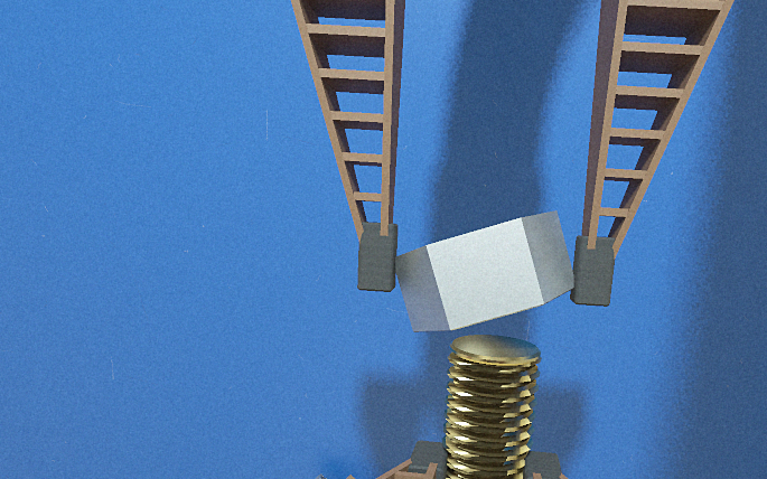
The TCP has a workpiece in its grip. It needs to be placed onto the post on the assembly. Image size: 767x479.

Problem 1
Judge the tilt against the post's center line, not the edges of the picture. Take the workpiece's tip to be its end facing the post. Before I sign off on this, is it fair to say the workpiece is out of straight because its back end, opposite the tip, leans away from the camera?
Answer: Yes
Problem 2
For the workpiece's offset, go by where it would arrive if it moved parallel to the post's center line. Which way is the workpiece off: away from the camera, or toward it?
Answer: away
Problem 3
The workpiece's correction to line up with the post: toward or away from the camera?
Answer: Toward
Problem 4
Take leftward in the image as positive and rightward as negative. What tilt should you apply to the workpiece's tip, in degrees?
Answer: 20°
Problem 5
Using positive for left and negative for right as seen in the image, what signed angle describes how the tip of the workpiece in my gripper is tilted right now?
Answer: -20°
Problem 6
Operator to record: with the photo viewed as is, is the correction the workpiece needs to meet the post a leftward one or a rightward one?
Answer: Rightward
